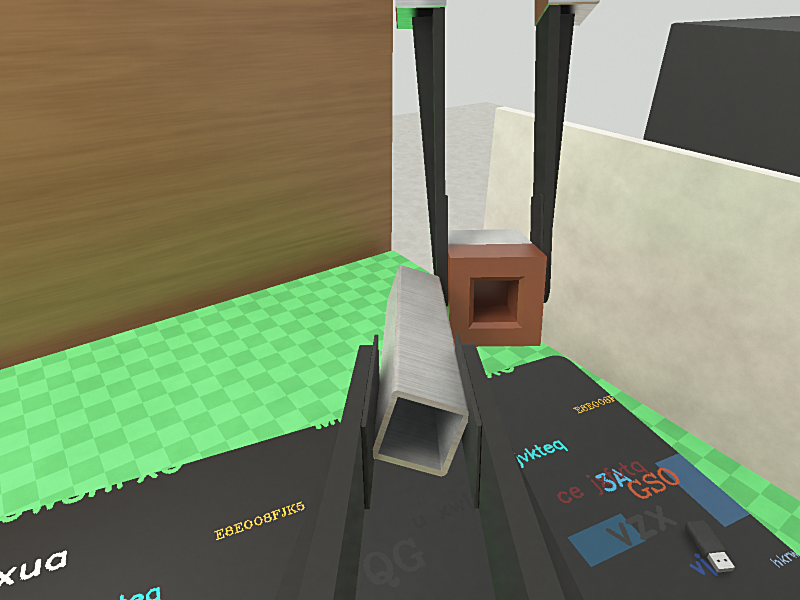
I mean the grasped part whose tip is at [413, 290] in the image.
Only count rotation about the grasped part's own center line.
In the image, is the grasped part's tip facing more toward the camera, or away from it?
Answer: away
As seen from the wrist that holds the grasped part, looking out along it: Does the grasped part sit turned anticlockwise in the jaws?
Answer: no
